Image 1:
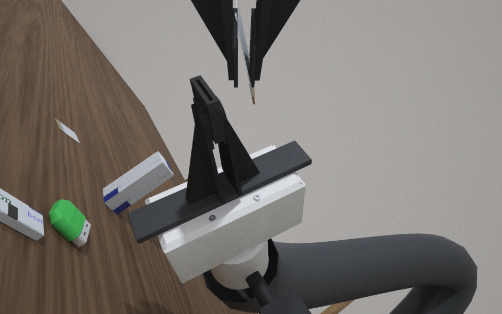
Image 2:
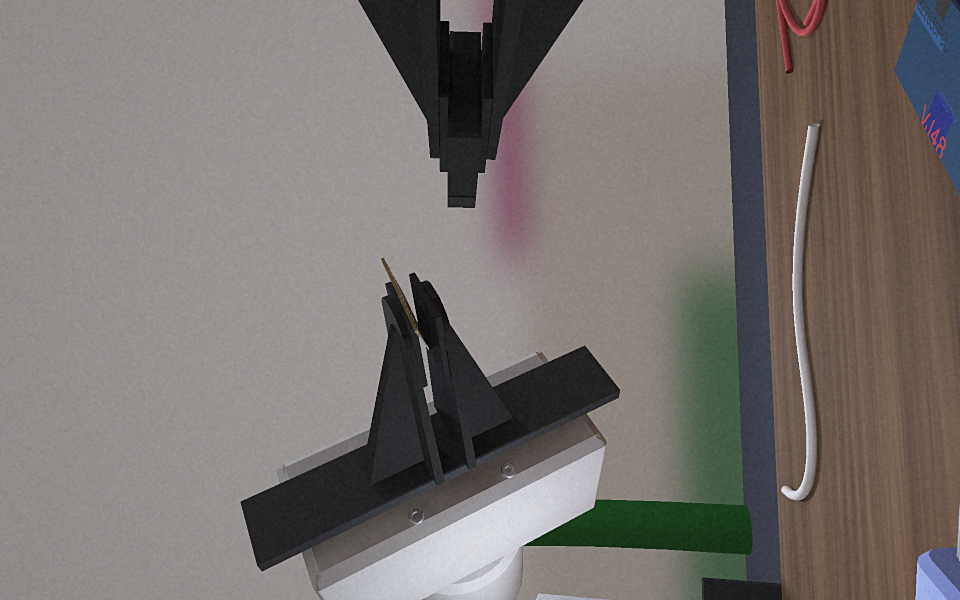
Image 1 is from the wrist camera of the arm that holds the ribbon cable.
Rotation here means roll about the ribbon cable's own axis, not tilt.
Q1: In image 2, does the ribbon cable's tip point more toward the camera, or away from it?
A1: Toward
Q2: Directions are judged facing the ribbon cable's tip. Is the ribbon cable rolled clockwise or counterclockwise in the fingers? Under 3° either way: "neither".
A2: neither
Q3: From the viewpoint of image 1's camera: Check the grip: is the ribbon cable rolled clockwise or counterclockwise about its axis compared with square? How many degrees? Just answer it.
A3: 1° clockwise
